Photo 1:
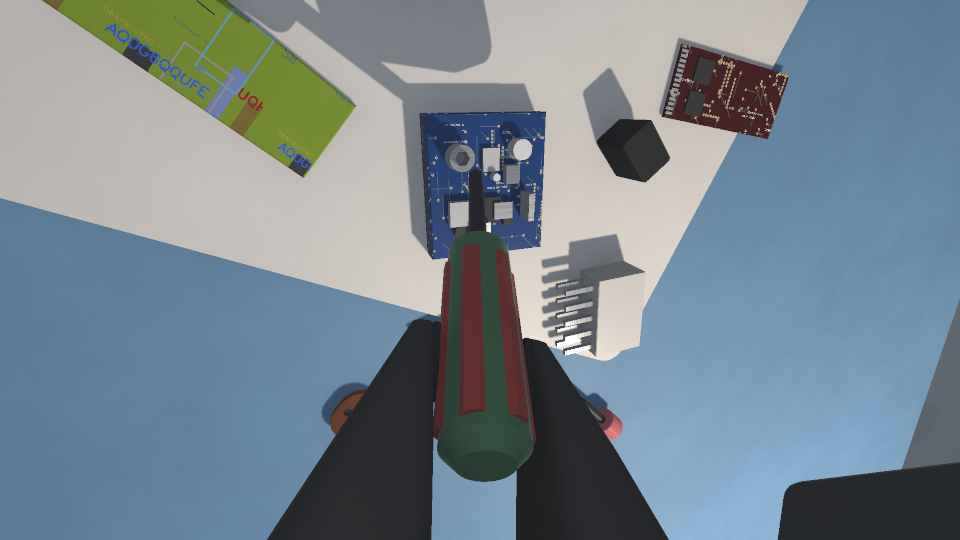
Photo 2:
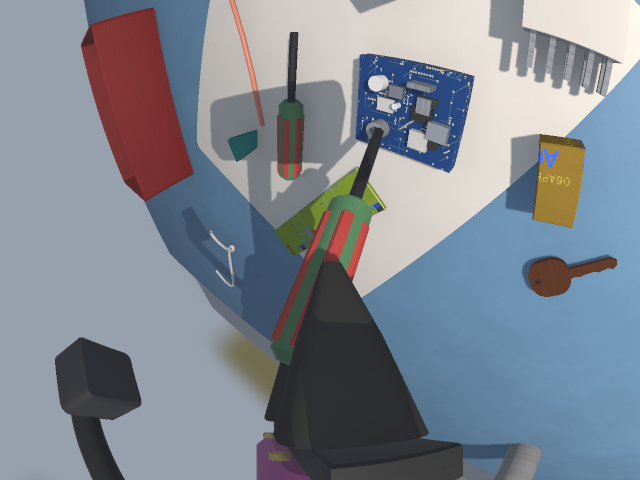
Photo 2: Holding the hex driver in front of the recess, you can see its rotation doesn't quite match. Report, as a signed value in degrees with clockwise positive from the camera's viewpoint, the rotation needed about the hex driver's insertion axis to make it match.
-20 degrees
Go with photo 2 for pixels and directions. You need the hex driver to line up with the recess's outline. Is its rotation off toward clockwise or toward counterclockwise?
It's off toward clockwise.
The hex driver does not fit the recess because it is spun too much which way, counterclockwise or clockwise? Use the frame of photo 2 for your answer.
clockwise
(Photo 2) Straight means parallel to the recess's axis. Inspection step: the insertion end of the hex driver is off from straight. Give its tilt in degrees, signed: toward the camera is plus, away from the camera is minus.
-3°
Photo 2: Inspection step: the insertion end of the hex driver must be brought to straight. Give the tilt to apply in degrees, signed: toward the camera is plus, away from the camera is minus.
3°
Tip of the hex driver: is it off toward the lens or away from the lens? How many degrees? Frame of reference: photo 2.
Away from the lens, 3°
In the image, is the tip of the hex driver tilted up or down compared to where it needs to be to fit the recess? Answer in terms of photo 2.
up
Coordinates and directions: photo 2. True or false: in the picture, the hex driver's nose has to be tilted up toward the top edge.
False
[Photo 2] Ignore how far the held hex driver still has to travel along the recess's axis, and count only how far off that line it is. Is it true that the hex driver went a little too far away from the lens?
No
